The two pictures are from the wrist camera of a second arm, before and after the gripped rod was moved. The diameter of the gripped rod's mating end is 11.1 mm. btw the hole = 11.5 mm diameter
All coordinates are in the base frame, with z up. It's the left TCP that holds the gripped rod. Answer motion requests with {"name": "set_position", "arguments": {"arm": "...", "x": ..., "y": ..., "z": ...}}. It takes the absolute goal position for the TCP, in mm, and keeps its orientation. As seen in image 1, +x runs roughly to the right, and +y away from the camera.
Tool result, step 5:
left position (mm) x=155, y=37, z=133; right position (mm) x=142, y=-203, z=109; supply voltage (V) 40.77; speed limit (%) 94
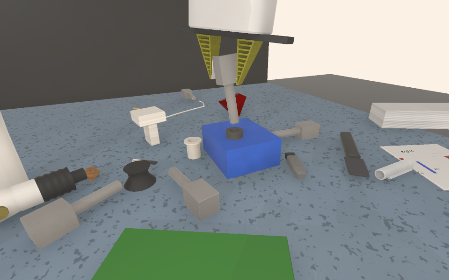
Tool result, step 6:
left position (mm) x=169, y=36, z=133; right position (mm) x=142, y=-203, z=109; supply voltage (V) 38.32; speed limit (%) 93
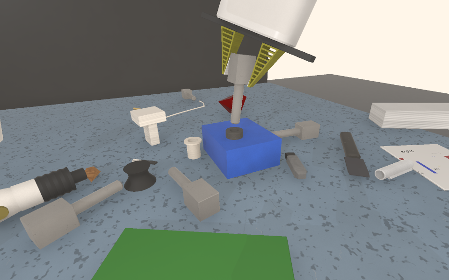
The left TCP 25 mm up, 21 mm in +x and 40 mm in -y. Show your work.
Now at x=169, y=36, z=133
Move by x=21, y=-40, z=25
x: 169 + 21 = 190
y: 36 - 40 = -4
z: 133 + 25 = 158
=> {"name": "set_position", "arguments": {"arm": "left", "x": 190, "y": -4, "z": 158}}
